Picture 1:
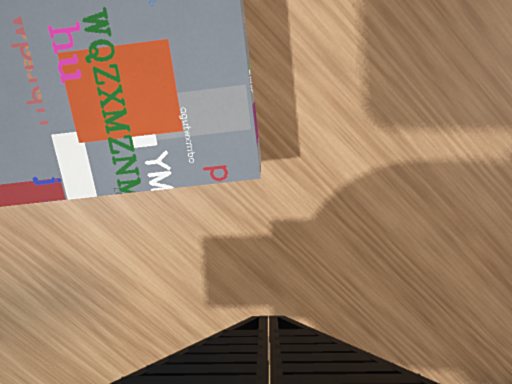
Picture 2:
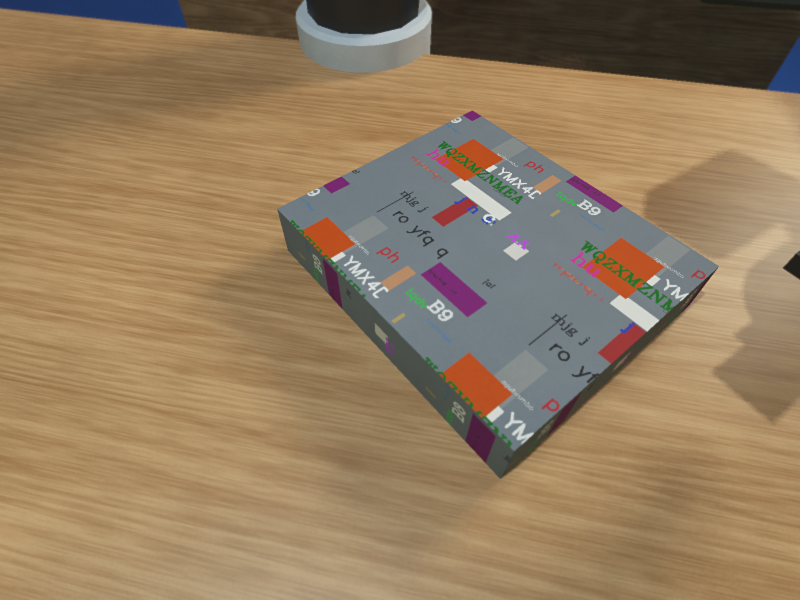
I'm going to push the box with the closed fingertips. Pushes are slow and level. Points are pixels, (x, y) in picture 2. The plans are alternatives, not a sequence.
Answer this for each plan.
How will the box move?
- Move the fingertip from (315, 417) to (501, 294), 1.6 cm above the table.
It slides, and turns counterclockwise by about 15° (seen from above).
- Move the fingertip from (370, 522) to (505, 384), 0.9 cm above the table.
It slides, and turns counterclockwise by about 15° (seen from above).
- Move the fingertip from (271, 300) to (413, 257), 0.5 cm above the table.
It slides, and turns clockwise by about 15° (seen from above).
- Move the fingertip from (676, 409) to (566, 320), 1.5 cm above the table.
It slides along with almost no turn.
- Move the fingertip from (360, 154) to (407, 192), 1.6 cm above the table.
It slides along with almost no turn.
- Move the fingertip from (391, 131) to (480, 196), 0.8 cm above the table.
It slides, and turns clockwise by about 10° (seen from above).
